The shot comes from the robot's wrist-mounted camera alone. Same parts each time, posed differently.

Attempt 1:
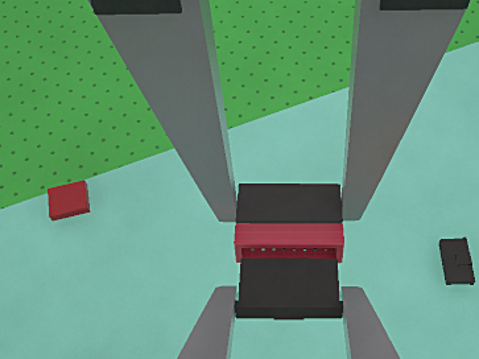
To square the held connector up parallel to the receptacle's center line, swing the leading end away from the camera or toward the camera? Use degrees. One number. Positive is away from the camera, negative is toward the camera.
0

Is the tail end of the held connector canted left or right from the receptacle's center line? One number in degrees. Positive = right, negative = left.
0

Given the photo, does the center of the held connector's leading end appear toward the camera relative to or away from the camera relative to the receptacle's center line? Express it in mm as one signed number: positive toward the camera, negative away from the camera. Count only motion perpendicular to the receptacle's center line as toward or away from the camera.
0.0

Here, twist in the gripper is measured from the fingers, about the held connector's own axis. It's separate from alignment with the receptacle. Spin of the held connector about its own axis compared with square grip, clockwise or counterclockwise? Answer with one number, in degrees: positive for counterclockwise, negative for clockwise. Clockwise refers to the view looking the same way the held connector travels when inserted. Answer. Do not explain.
0

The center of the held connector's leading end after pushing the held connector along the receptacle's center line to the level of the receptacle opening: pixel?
[289, 254]

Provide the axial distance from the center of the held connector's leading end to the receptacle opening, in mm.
3.2

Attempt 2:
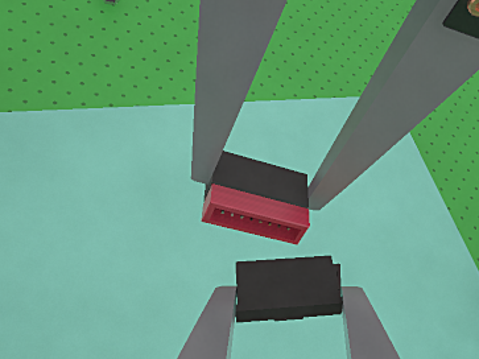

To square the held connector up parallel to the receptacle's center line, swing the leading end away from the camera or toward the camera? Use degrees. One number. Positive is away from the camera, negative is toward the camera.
+2

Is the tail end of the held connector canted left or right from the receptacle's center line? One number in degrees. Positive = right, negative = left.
+6

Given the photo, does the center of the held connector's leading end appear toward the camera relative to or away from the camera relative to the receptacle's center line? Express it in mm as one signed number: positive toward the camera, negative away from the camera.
-0.1

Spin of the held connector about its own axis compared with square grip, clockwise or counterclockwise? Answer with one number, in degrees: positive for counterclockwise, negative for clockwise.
-3

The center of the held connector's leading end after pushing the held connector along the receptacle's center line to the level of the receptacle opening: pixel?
[283, 225]

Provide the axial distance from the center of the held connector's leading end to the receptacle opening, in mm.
14.2

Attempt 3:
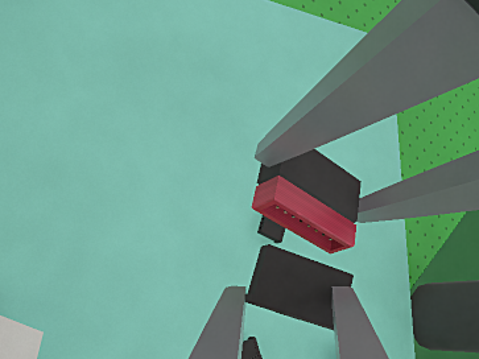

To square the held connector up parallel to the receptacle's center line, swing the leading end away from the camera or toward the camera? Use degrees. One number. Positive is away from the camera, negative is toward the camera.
+14

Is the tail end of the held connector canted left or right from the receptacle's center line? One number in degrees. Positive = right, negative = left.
-6

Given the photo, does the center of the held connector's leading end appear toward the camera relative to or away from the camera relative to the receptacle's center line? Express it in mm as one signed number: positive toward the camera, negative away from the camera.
-3.8

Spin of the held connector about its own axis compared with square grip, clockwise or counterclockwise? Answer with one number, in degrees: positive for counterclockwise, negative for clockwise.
-25

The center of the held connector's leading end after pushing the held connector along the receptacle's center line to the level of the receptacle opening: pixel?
[311, 236]

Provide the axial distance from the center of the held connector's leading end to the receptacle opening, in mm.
7.5

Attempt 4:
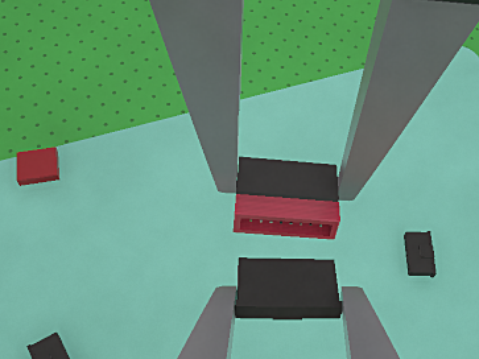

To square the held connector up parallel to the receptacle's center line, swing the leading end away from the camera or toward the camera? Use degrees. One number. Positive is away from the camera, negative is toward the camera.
-2

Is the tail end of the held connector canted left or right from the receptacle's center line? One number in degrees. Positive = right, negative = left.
+4

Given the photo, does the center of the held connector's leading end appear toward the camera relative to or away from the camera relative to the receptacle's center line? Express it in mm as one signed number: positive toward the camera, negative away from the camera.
0.0

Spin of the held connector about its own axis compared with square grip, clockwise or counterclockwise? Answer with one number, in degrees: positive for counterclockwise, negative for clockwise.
-6

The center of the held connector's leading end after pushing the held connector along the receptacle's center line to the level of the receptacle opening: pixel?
[286, 227]

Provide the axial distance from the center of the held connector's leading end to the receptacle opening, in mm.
12.8

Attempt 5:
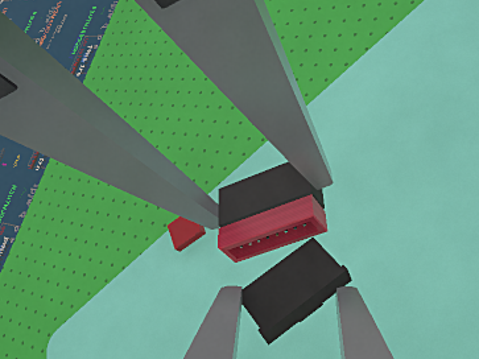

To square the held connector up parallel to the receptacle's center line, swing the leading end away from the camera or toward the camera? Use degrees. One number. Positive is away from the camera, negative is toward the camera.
-11

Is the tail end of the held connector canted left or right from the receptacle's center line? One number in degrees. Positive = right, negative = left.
+29

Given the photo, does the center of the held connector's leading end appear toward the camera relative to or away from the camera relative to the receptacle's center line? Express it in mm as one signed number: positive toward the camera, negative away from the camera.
-1.8

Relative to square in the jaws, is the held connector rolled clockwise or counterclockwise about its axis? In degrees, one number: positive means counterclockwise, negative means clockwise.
+20

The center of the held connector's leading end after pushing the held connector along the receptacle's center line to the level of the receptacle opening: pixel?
[275, 244]

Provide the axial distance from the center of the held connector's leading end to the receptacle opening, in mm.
8.8

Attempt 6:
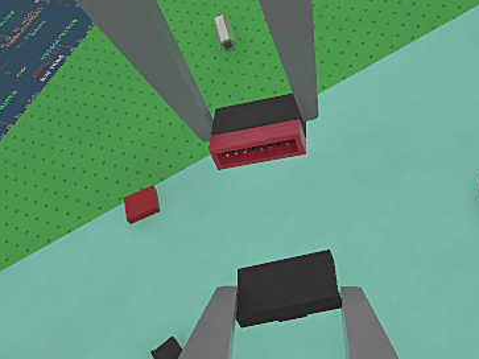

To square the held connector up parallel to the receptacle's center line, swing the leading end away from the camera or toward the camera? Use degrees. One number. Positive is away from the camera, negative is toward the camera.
+1

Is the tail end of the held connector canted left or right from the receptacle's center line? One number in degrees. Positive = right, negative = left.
+4

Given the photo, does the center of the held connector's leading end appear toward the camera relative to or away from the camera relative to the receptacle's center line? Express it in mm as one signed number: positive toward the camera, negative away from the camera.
-3.3

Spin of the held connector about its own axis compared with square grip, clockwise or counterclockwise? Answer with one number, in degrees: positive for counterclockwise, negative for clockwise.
+16

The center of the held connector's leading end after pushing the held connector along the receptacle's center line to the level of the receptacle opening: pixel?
[288, 162]

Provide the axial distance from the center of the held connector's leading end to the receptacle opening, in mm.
43.2

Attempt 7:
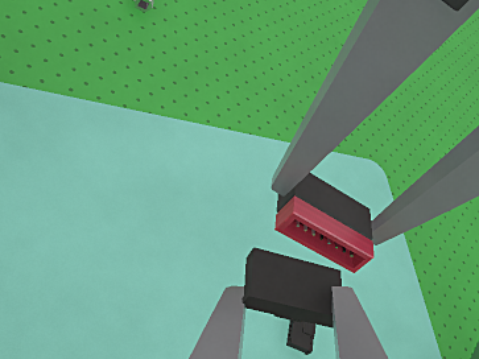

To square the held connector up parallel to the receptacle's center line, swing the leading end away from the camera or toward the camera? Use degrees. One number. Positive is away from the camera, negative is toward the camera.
+8

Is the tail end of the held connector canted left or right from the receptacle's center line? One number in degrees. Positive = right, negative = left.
+2

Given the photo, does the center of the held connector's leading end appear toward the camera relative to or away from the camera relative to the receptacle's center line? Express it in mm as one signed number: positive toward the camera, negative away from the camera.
+5.3

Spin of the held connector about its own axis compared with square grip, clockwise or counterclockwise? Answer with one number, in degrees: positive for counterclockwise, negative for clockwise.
-24

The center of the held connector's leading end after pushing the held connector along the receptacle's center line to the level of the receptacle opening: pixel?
[295, 231]

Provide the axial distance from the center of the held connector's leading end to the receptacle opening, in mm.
12.8

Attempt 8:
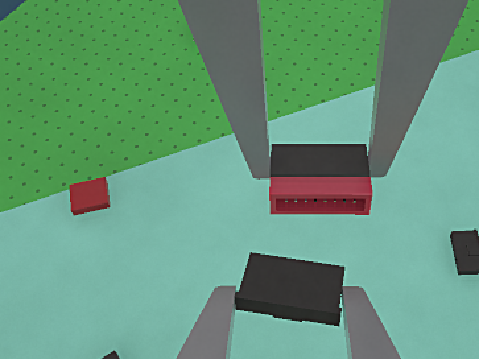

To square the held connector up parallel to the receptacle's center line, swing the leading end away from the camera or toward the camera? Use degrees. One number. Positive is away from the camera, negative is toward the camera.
0

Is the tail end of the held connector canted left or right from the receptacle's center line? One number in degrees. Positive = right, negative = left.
-10

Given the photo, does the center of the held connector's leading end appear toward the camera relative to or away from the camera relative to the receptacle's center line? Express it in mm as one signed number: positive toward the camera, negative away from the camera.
-2.3

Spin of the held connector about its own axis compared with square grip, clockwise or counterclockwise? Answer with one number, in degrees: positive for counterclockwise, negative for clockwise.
0

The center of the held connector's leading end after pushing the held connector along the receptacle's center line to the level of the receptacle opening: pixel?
[296, 210]

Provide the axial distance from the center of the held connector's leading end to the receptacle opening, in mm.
20.8
